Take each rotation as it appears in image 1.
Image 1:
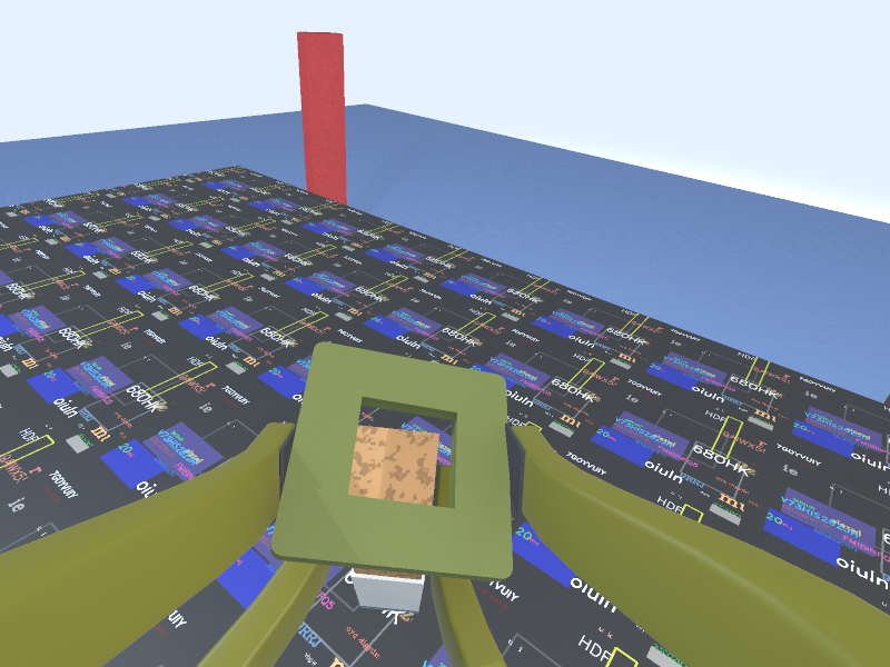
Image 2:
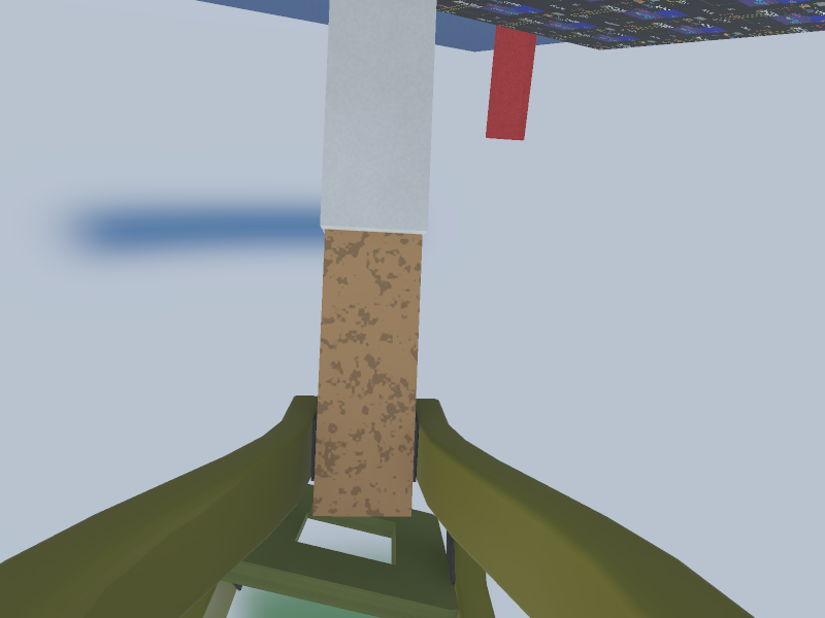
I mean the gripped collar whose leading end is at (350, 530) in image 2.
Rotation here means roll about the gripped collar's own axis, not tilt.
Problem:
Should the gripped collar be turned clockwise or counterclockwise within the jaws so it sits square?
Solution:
counterclockwise

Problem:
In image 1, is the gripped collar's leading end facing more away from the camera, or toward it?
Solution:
away

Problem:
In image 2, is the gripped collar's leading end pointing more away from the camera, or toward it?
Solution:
toward

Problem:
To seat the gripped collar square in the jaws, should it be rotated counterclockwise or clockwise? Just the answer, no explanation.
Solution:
counterclockwise
